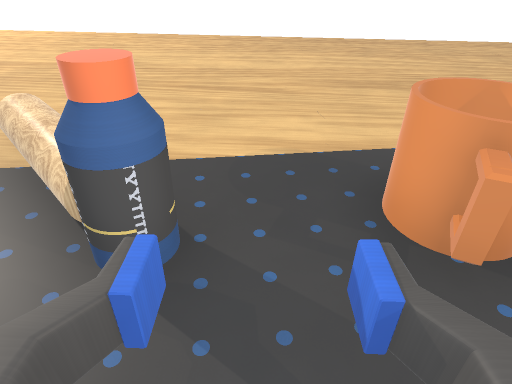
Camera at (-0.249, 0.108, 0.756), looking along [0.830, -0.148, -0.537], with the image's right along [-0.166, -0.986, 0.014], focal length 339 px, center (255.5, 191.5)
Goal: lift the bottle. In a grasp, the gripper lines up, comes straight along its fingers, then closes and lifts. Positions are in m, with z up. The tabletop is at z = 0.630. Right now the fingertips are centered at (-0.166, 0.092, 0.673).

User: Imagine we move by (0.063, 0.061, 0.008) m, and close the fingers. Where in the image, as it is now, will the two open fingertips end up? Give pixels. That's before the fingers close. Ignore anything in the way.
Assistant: (31, 166) and (173, 169)

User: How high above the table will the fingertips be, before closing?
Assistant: 0.051 m

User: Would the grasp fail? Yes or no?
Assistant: No
